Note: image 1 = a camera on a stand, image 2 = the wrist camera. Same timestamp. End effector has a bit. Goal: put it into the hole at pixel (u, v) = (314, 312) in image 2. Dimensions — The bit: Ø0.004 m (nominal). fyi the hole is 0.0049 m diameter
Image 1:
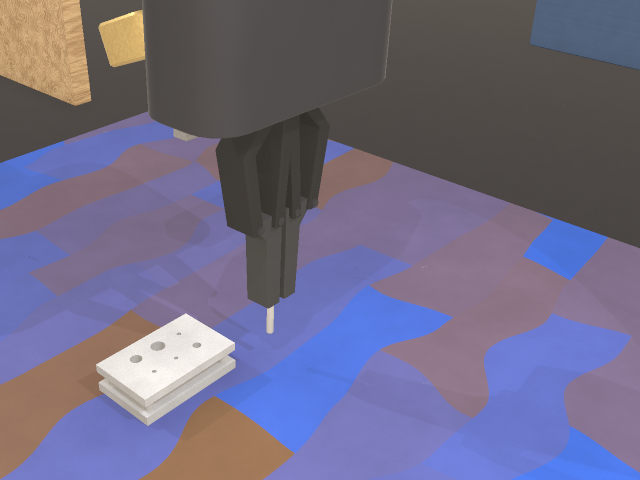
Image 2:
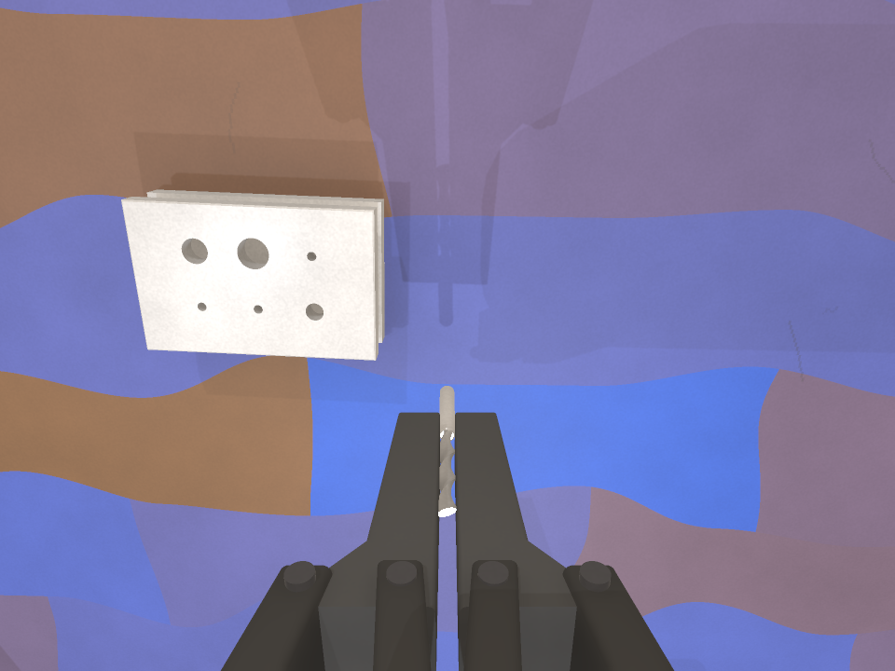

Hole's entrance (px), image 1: [196, 345]
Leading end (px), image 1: [269, 332]
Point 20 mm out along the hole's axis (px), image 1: [195, 316]
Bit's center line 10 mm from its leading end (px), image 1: [270, 317]
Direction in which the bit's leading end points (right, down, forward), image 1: [-0.05, 0.87, 0.48]
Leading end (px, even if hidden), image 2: [447, 391]
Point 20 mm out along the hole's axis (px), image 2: [293, 340]
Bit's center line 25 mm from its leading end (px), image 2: [447, 439]
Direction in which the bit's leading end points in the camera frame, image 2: [0.00, -0.37, 0.93]
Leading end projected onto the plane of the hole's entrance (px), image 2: [447, 391]
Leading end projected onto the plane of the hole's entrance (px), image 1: [269, 332]
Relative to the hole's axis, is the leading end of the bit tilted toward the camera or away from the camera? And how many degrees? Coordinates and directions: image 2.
0.9° away
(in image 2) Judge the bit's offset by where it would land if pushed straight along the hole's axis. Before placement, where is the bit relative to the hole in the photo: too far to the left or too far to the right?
It's too far to the right.
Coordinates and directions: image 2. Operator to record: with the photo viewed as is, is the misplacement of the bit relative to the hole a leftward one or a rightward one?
Rightward
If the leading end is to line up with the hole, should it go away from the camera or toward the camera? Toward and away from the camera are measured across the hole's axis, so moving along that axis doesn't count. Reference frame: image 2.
Toward
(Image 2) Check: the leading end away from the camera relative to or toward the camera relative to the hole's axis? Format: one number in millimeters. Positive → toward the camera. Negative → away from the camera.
-10
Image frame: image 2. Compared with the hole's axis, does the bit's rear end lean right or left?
Right
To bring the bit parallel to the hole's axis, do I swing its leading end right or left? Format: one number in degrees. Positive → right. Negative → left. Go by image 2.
1.8
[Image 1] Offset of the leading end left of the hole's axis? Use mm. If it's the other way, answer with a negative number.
-42
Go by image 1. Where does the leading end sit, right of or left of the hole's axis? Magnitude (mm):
42 mm right
